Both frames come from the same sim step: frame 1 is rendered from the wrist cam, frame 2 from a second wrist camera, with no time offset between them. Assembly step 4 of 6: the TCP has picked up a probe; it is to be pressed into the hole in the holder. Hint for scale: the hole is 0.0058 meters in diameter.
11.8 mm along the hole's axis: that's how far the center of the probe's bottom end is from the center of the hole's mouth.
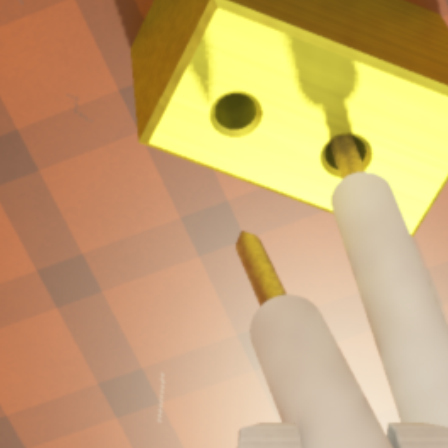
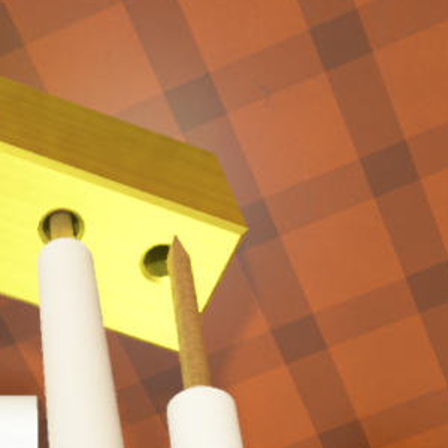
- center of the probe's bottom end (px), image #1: [242, 232]
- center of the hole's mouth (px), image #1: [236, 114]
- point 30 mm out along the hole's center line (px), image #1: [265, 243]
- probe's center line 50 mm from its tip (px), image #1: [326, 416]
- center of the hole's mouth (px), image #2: [162, 263]
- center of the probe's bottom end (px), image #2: [175, 235]
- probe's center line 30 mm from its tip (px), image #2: [200, 404]
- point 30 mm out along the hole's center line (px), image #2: [193, 376]
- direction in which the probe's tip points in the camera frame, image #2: [0.02, -0.61, 0.79]
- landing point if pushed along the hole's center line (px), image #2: [164, 199]
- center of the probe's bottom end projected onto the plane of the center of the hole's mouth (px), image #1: [232, 183]
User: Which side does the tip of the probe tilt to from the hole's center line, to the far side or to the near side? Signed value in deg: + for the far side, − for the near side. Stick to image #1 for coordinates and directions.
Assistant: 14
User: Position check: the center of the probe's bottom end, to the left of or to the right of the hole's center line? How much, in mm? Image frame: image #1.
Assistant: left, 2.5 mm
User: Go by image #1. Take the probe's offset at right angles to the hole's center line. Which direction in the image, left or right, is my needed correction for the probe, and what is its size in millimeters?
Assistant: Right, 2.5 mm
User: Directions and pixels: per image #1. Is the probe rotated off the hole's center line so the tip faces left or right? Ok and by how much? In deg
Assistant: left, 5°
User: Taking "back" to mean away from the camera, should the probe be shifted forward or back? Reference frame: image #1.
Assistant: forward
